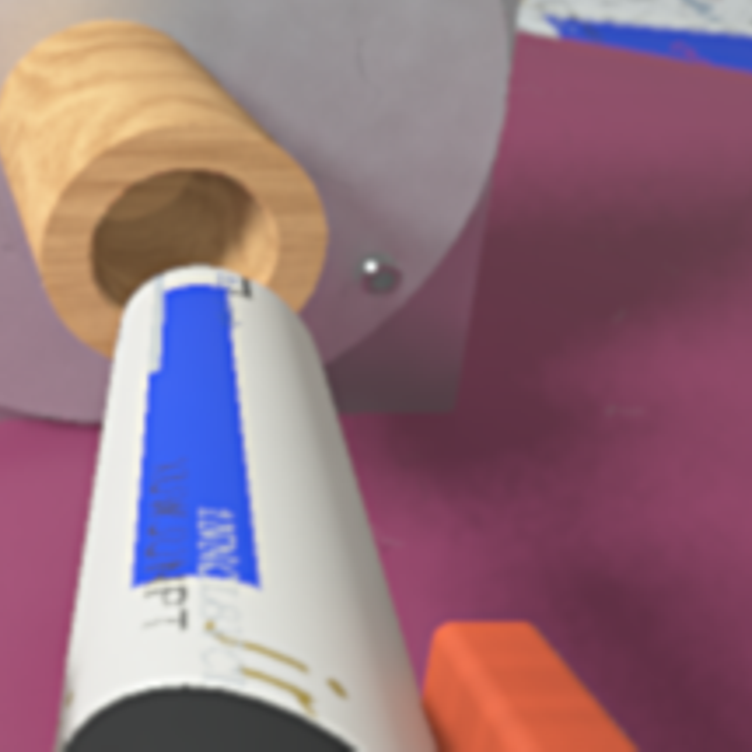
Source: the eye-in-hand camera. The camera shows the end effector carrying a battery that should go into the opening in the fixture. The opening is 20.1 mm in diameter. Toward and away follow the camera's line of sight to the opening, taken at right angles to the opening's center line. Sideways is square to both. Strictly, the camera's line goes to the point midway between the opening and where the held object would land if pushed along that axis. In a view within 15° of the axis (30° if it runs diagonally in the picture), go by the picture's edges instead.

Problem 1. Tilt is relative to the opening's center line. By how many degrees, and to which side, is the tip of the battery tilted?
11° to the right

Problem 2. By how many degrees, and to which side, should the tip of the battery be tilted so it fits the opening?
11° to the left

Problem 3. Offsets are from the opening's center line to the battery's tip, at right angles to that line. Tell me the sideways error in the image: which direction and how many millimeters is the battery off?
Left, 2.7 mm

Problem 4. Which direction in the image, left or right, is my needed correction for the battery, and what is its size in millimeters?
Right, 2.7 mm

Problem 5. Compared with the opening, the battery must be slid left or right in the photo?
Right

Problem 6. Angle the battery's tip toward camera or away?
toward

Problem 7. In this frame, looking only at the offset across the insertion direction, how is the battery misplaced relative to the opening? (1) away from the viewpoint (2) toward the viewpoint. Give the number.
1

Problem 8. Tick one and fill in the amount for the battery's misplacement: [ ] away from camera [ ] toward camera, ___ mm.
Away from camera, 1.3 mm

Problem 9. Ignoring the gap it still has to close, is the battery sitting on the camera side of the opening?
No
